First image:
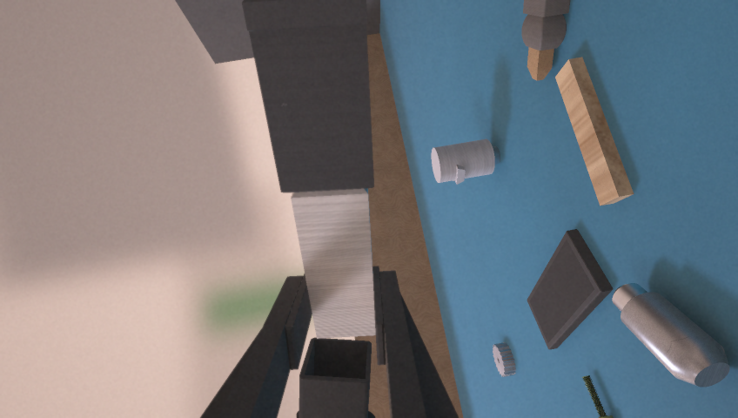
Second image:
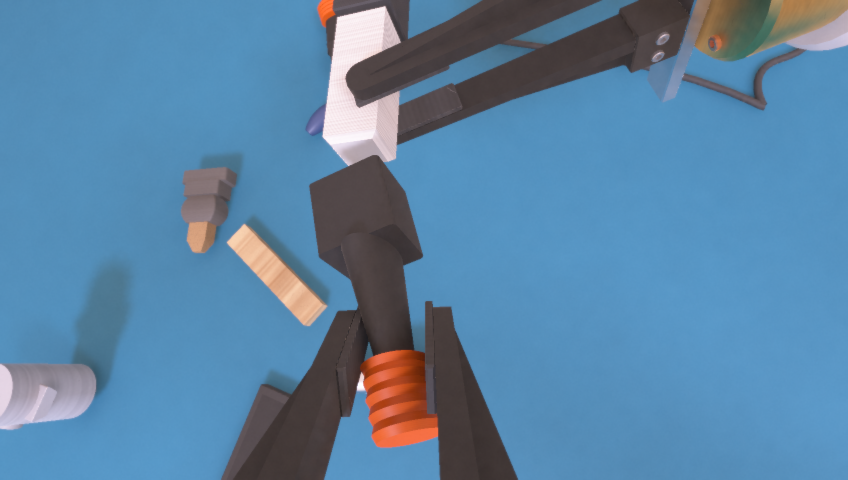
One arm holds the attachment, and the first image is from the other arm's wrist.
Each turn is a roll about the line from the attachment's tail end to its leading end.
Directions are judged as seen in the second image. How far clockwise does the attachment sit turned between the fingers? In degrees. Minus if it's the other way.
-19
